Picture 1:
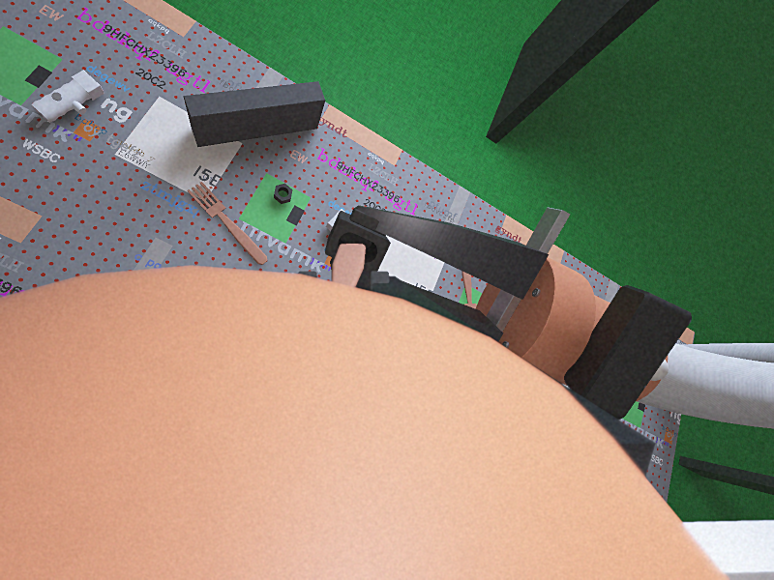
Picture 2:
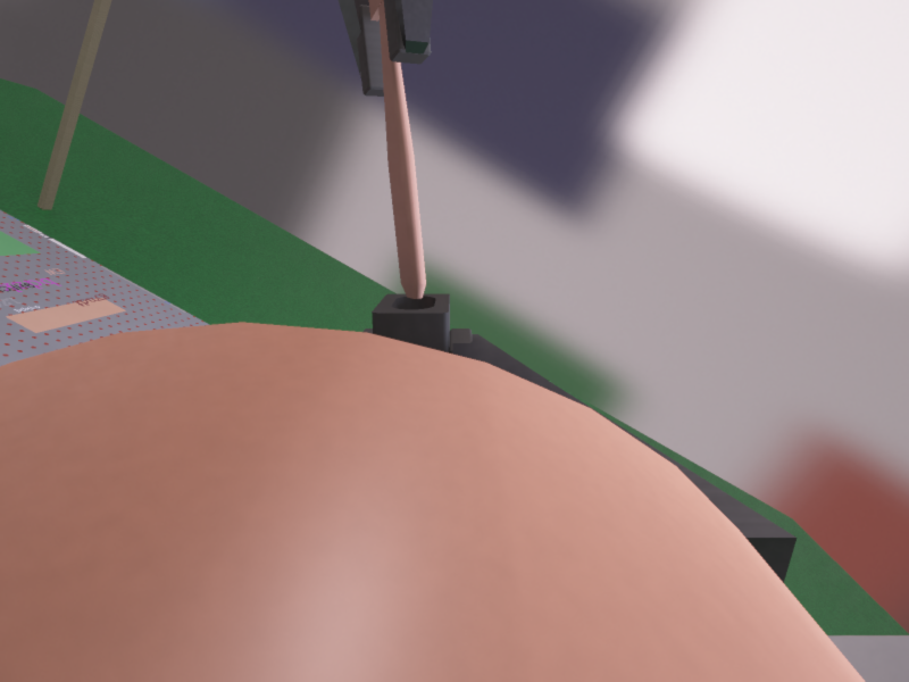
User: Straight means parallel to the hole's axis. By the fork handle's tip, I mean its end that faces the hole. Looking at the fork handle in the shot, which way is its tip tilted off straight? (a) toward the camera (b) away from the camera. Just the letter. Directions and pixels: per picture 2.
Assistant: a
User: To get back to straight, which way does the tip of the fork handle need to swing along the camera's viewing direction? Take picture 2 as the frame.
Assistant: Away from the camera
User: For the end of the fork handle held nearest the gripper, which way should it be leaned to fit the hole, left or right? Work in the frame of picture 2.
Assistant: right
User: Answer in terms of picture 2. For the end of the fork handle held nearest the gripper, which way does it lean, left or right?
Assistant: left
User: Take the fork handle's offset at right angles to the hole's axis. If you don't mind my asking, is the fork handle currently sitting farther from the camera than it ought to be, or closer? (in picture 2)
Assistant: farther
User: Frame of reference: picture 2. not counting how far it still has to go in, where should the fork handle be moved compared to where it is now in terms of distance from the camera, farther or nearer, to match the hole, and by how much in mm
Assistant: nearer, 3 mm
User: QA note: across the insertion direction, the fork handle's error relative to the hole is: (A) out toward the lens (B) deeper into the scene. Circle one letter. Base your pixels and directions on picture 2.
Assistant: B
